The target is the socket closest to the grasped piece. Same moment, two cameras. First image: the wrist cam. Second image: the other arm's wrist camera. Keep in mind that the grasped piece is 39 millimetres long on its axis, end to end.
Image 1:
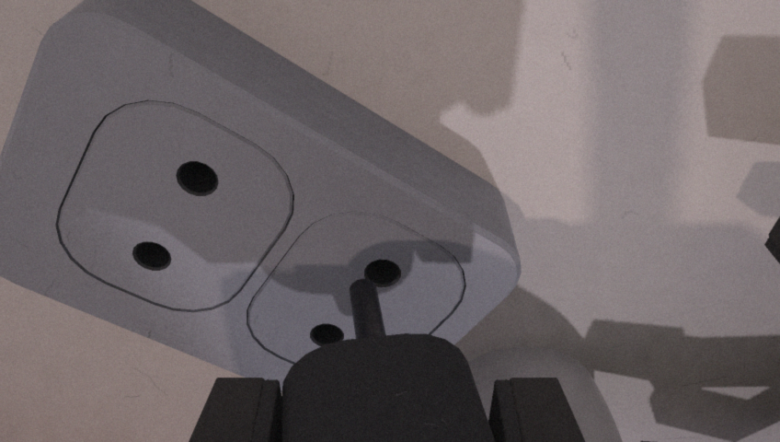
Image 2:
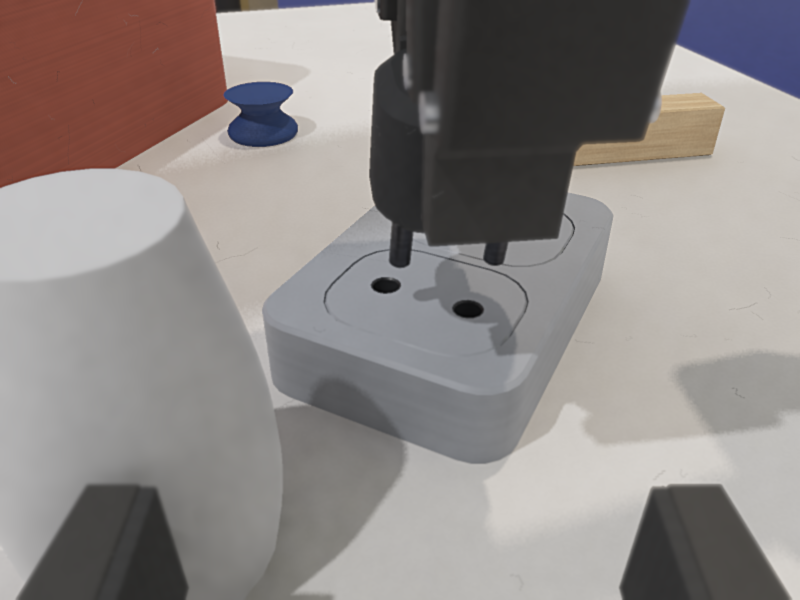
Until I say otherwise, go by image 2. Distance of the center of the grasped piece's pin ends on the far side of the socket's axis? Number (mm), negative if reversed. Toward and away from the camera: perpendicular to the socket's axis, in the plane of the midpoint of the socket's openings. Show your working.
Image 2: tip at (446, 261), socket at (426, 296)
Image 1: tip at (364, 331), socket at (353, 305)
Let g be the gap along the axis, d the offset away from image 2's camera, and s the offset to the right in image 2
s ≈ 4.0 mm
In image 2 it looks 7.1 mm out along the axis: 0.82 g + 0.57 d - 0.01 s = 7.1
In image 1 it looks 2.0 mm across the axis (right is positive): -0.99 d + 0.11 s = 2.0
Solving: g = 9.8 mm, d = -1.6 mm
=> -1.6
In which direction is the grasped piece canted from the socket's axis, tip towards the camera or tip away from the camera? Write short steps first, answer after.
Tip at (446, 261)
10 mm back along its center line: (452, 221)
If it were straight, that would be at (448, 217)
The difference has a component of 3.3 px towards the camera
At about 2.54 px/mm, that's 3.3 / 2.54 = 1.3 mm
Its tail end leans asin(1.3 / 10) = 7° that way, so its tip points away from the camera
=> Away
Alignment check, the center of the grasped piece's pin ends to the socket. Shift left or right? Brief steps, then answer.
Tip at (446, 261), socket at (426, 296)
Gap along the axis ≈ 9.8 mm
Pushed straight in, it lands at (444, 301)
Its miss has a component of 19.1 px right
Scale that way ≈ 4.81 px/mm
Offset = 19.1 / 4.81 = 4.0 mm
=> Left
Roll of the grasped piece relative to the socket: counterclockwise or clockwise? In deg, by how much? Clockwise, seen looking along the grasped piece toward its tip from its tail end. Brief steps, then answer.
Across its tip, its midline runs from (388, 263) to (503, 260)
Matched to the socket, that would run from (395, 242) to (500, 282)
So it's rolled about 34° counterclockwise
=> 34 degrees counterclockwise
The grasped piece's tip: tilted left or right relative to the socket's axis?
Left
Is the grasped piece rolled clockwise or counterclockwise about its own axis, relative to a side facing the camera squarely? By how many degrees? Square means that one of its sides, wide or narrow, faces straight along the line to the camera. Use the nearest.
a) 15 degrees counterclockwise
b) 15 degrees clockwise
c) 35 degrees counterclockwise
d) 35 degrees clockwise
a
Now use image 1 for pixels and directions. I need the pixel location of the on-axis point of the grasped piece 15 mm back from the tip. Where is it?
(375, 402)
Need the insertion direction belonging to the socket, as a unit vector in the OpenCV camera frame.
[0.00, -0.59, 0.81]
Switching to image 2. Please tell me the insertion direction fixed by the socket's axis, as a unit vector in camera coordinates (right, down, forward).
[0.00, 0.81, 0.58]
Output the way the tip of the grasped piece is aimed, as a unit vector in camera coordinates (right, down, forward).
[-0.07, 0.73, 0.68]
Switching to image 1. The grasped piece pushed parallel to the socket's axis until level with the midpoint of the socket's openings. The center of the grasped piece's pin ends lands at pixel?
(365, 291)
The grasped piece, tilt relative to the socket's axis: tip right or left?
Left
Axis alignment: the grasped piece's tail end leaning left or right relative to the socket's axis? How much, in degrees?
8 degrees right
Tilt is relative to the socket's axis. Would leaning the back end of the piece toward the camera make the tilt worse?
Yes
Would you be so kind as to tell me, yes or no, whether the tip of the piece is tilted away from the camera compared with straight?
Yes
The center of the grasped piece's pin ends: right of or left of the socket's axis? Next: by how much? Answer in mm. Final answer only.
2.0 mm right
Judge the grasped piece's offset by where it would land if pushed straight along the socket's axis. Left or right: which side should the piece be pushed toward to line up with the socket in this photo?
left
